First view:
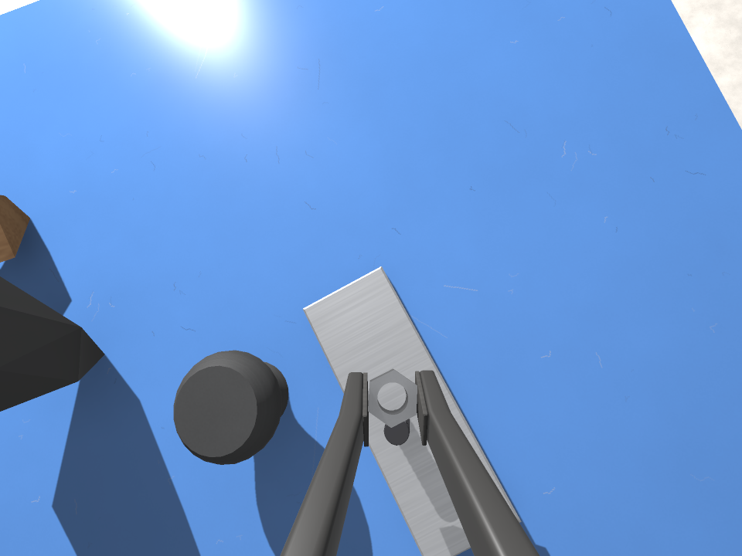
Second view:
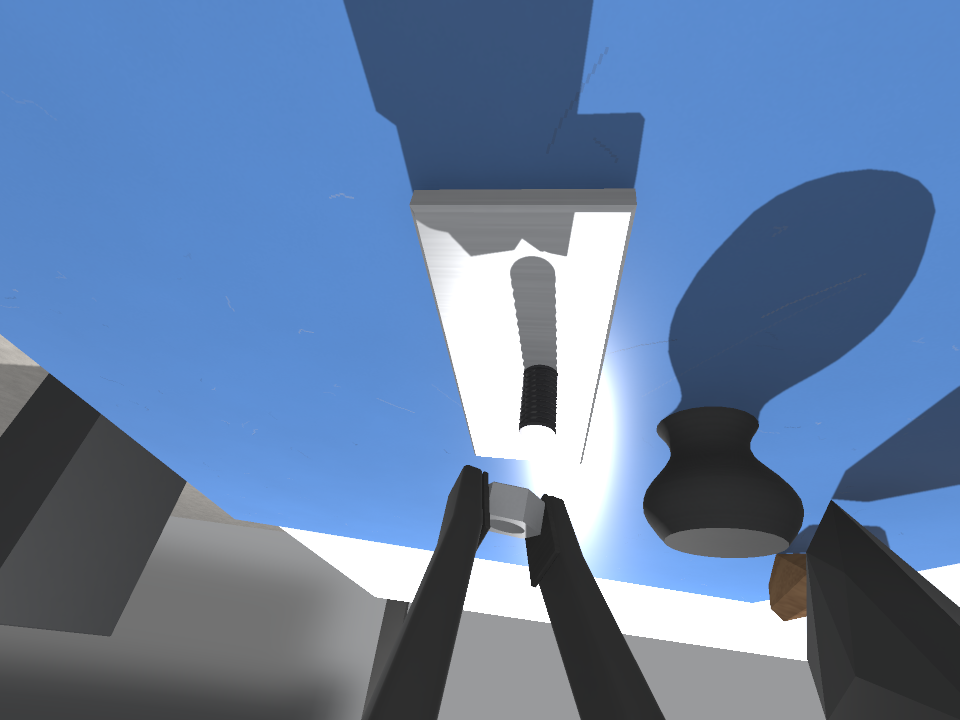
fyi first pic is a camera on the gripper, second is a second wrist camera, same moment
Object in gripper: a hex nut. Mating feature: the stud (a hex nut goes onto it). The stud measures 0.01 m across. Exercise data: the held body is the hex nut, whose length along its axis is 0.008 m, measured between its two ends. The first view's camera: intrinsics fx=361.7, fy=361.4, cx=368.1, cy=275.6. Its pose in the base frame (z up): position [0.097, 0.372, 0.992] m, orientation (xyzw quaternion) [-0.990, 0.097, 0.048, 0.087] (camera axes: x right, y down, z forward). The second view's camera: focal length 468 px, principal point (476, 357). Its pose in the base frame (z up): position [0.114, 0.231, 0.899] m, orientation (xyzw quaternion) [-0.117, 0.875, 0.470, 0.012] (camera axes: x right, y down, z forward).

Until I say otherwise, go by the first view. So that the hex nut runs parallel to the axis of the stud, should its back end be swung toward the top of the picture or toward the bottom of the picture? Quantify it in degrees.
2° down
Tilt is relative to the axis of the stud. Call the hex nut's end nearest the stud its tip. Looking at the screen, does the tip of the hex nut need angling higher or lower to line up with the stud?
Higher
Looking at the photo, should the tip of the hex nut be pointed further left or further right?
It should be pointed further right.
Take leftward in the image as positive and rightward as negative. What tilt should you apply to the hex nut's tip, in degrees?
-6°
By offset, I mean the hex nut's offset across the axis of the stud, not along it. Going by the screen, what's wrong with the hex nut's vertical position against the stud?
It's high
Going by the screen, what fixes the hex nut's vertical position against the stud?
Bring it lower
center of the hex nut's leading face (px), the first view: (391, 395)
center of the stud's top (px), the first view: (396, 432)
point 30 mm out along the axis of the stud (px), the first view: (392, 458)
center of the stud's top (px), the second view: (537, 433)
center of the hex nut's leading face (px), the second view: (511, 495)
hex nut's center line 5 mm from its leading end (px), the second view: (507, 513)
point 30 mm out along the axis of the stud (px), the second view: (528, 556)
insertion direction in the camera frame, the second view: [0.13, -0.82, 0.56]
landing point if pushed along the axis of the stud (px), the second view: (515, 453)
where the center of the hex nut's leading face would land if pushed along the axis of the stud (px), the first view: (393, 390)
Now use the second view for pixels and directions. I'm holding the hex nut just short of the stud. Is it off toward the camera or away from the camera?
It's off away from the camera.
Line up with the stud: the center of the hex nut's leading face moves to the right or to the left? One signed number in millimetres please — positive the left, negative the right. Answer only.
-5
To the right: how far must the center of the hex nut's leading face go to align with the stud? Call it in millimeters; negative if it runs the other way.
5
